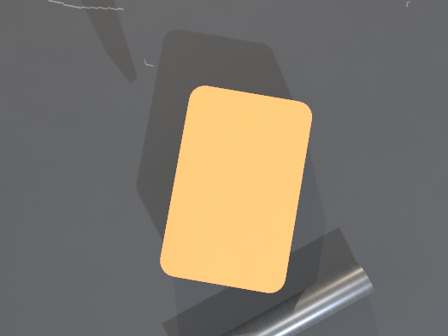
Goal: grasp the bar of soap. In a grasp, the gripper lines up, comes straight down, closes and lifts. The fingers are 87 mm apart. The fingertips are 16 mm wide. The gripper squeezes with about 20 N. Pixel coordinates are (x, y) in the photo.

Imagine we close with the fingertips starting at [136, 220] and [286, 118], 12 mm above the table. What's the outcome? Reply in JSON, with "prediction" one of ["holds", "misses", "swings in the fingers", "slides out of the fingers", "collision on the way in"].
{"prediction": "collision on the way in"}
